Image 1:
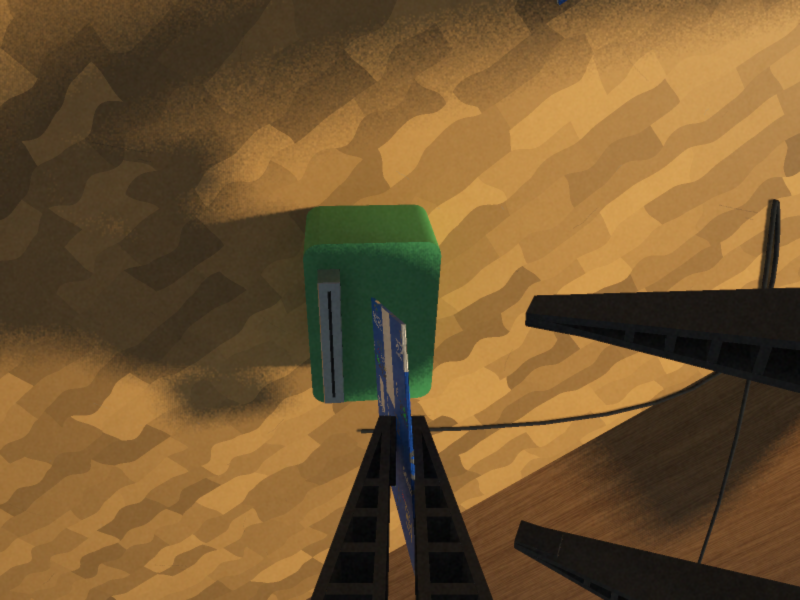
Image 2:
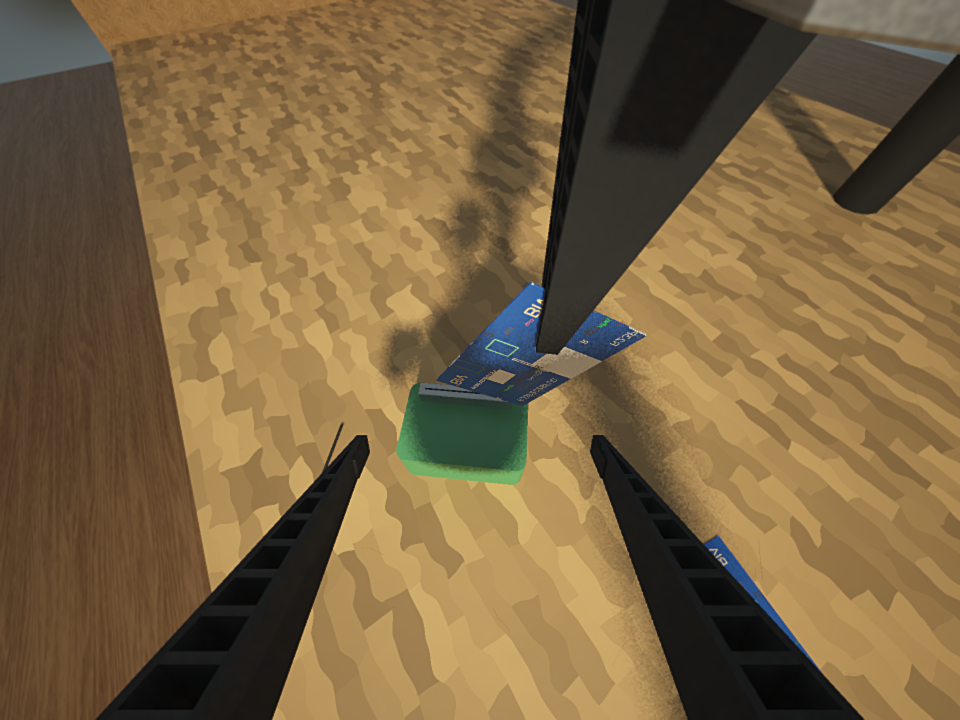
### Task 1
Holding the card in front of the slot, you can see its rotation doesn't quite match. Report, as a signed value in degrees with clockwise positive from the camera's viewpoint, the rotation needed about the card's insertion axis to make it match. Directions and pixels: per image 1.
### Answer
+2 degrees
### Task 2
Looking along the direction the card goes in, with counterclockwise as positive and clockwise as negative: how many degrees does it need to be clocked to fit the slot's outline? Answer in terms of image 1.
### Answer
-2°
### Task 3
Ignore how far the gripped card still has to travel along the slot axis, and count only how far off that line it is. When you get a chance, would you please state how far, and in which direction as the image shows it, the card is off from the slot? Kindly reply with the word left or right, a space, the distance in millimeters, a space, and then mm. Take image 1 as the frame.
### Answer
right 16.6 mm
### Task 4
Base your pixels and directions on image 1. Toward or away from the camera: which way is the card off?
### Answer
Toward the camera
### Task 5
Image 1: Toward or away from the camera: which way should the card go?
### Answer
Away from the camera
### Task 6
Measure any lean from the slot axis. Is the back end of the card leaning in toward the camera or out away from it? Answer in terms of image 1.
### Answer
toward
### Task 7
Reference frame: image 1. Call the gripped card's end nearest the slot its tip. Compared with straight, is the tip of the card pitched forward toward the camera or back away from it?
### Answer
The tip is pitched back away from the camera.
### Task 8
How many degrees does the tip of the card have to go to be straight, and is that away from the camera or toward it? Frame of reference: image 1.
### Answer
29°, toward the camera
